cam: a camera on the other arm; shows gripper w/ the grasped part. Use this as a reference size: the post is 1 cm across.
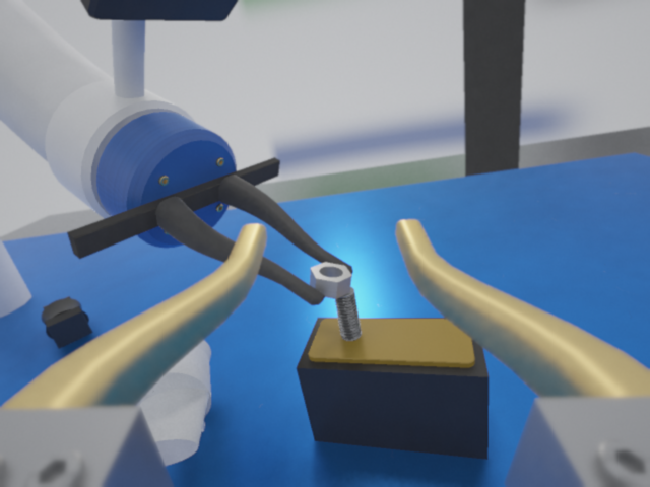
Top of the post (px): (343, 290)
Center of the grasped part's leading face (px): (329, 288)
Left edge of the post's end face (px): (333, 292)
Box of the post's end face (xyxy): [333, 285, 354, 296]
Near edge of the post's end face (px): (345, 296)
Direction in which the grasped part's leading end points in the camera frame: [-0.08, 0.92, 0.39]
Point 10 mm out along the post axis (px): (340, 271)
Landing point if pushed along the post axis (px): (330, 294)
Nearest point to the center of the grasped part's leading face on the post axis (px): (343, 285)
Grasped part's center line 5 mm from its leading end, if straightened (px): (327, 278)
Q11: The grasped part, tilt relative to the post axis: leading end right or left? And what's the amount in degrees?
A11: Left, 14 deg
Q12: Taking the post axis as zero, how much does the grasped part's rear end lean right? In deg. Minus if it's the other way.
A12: 14
